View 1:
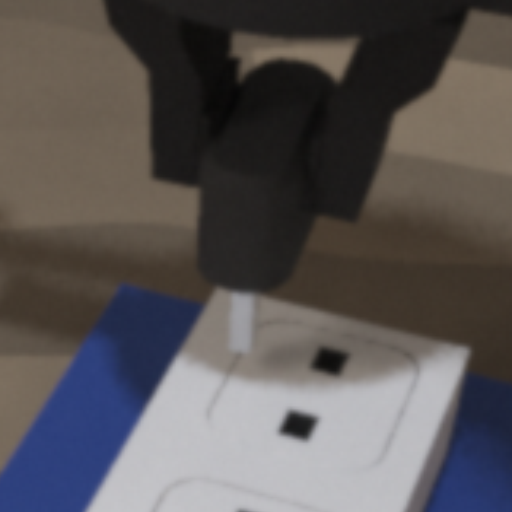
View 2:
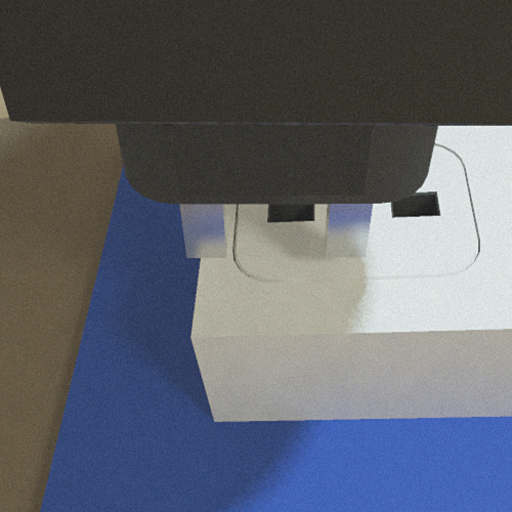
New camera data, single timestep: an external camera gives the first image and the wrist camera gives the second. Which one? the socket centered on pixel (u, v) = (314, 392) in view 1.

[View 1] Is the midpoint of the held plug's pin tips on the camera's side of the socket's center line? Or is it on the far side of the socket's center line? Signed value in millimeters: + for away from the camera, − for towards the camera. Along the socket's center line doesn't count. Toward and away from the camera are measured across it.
15.4
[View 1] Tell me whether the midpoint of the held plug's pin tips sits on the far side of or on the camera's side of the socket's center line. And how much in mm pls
15.4 mm to the far side
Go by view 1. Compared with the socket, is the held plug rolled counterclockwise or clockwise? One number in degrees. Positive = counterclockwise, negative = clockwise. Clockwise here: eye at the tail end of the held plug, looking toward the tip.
2
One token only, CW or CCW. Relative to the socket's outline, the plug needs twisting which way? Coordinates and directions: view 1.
CW
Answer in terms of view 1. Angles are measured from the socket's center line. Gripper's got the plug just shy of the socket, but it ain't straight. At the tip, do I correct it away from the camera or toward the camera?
Toward
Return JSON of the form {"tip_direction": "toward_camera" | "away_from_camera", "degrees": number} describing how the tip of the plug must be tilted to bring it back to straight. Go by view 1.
{"tip_direction": "toward_camera", "degrees": 5}
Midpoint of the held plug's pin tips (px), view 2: (276, 250)
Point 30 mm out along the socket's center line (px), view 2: (349, 67)
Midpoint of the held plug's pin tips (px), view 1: (259, 308)
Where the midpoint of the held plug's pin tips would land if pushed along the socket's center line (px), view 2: (279, 276)
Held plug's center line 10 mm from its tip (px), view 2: (276, 208)
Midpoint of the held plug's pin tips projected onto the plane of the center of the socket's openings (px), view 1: (254, 336)
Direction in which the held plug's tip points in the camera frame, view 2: [0.00, 0.65, 0.76]
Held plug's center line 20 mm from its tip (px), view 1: (264, 227)
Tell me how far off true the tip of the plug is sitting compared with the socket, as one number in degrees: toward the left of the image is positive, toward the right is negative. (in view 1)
-4°
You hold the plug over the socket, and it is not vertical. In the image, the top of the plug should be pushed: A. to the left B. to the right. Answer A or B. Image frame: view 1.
B
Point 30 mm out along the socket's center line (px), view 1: (337, 263)
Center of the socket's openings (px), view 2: (352, 207)
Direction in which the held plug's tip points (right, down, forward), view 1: [0.08, 0.72, 0.69]
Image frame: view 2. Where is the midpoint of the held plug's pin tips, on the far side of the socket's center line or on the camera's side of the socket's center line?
Camera's side
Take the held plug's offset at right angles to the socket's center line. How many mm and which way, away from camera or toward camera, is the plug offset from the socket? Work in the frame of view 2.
15.1 mm toward the camera.
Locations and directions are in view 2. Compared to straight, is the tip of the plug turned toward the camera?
No
